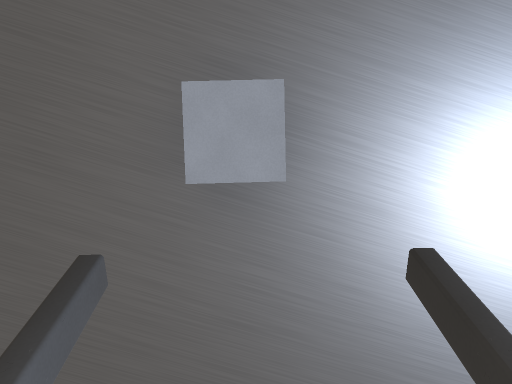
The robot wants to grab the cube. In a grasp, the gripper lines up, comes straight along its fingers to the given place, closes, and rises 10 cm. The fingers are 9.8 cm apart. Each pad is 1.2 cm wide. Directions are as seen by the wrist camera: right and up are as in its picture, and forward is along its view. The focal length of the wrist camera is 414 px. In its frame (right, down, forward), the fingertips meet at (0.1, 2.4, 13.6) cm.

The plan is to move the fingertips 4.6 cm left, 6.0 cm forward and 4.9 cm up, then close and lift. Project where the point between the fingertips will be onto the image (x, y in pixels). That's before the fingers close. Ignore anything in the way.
(159, 139)

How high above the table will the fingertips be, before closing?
3.3 cm

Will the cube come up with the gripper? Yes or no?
No

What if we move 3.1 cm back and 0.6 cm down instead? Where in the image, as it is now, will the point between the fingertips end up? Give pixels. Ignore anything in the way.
(258, 308)

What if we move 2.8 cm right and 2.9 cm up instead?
(341, 176)
